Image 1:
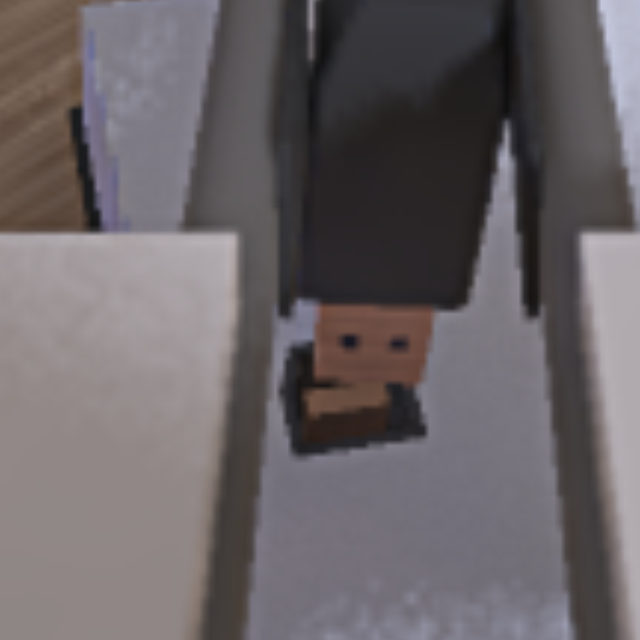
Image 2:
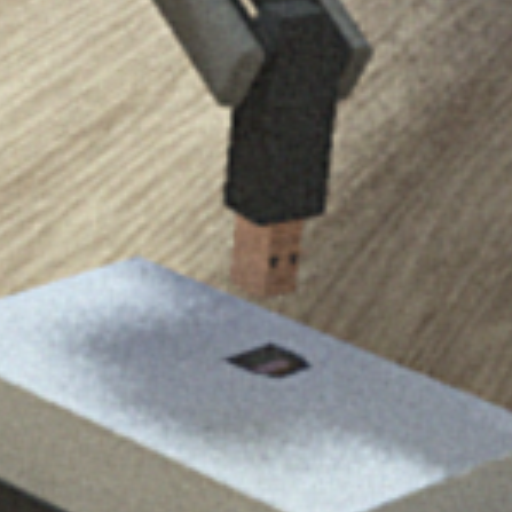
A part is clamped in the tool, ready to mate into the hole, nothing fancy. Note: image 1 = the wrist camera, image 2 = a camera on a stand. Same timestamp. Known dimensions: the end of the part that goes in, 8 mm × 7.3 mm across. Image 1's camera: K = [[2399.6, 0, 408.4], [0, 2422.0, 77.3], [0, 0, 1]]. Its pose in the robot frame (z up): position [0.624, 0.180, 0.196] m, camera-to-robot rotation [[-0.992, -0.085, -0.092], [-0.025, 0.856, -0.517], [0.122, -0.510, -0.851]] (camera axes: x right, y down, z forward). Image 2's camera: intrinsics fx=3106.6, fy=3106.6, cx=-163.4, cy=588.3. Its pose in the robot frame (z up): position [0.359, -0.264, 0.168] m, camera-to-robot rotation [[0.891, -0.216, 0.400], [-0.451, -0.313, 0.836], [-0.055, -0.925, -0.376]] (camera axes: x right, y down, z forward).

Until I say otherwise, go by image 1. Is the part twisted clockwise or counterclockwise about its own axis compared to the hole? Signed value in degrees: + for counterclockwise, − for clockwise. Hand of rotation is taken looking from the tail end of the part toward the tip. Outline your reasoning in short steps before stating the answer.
Across its tip, its midline runs from (314, 339) to (421, 344)
Matched to the hole, that would run from (315, 349) to (420, 334)
So it's rolled about 13° clockwise
So: -13
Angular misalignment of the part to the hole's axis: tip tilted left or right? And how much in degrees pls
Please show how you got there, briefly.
Tip at (367, 341)
30 mm back along its center line: (405, 93)
If it were straight, that would be at (405, 93)
The difference has a component of 0.0 px left
At about 15.46 px/mm, that's 0.0 / 15.46 = 0.0 mm
Its tail end leans asin(0.0 / 30) = 0° that way
So: 0°
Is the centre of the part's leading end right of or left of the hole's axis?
Right
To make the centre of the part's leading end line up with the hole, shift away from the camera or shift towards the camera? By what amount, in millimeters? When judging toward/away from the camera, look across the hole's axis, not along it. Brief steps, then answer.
Image 1: tip at (367, 341), hole at (347, 392)
Image 2: tip at (265, 287), hole at (271, 362)
Let g be the gap along the axis, d the offset away from image 1's camera, and s the offset to the right in image 1
s ≈ 1.0 mm
In image 1 it looks 3.9 mm out along the axis: 0.52 g + 0.86 d = 3.9
In image 2 it looks 10.8 mm out along the axis: 0.92 g - 0.34 d - 0.2 s = 10.8
Solving: g = 11.1 mm, d = -2.2 mm
So: 2.2 mm away
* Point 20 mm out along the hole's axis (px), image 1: (368, 248)
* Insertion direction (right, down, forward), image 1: [-0.09, 0.62, 0.78]
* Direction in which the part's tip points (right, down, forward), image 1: [-0.09, 0.62, 0.78]
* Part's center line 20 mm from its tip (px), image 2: (278, 159)
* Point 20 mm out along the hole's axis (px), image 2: (284, 236)
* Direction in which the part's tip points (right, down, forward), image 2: [-0.03, 0.88, 0.47]
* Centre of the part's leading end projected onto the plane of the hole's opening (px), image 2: (258, 357)
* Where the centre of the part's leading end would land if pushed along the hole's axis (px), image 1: (356, 418)
